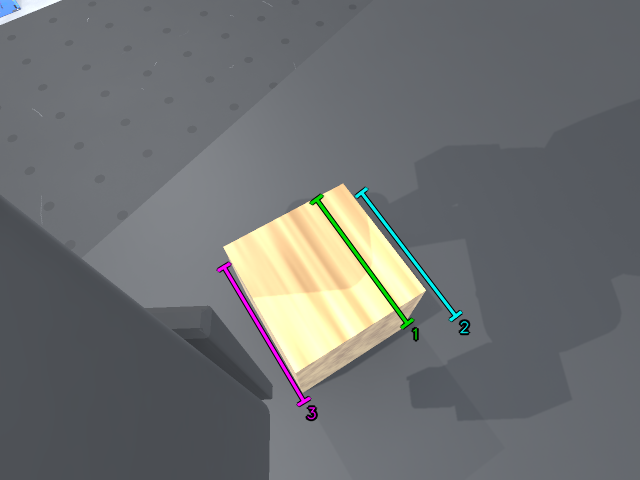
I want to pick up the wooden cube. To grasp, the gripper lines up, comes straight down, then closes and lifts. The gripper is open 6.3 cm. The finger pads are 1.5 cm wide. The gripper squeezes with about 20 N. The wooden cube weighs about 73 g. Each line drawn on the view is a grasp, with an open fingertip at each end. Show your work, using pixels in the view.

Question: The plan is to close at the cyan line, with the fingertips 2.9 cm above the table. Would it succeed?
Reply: Open fingertips: (361, 192) and (455, 316)
Way in: clear.
Between the pads: nothing. They close 0.4 cm to the side of it.
Answer: No
